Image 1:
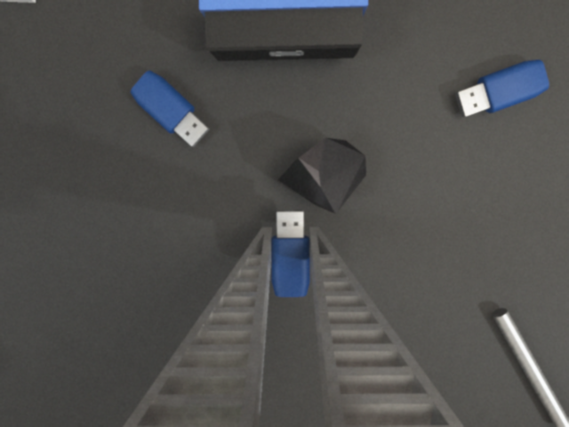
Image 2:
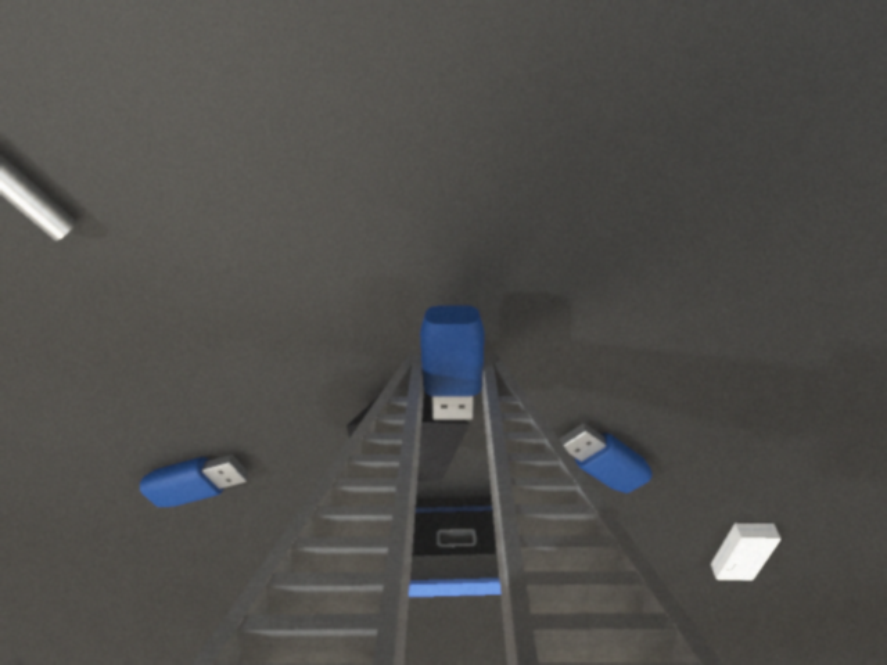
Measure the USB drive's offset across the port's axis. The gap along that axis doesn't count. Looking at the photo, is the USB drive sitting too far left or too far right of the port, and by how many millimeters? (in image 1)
Too far right, 0.9 mm
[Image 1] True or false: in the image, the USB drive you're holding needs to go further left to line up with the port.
True
